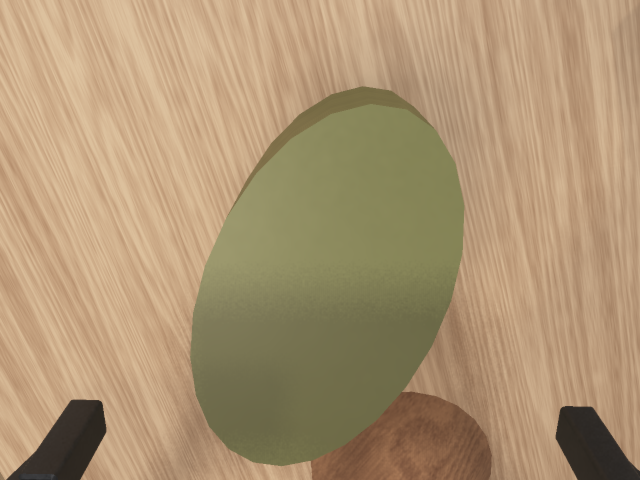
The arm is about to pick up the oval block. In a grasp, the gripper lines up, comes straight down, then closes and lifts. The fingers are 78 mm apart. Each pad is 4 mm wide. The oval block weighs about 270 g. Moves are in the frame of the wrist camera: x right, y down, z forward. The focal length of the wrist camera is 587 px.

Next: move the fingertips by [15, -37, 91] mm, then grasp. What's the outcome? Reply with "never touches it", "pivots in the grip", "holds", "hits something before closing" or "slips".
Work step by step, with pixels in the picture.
Open fingertips: [252, 220] and [490, 221]
Their height above the table: 16 mm
Way in: a finger hits the oval block at [221, 241].
Answer: hits something before closing
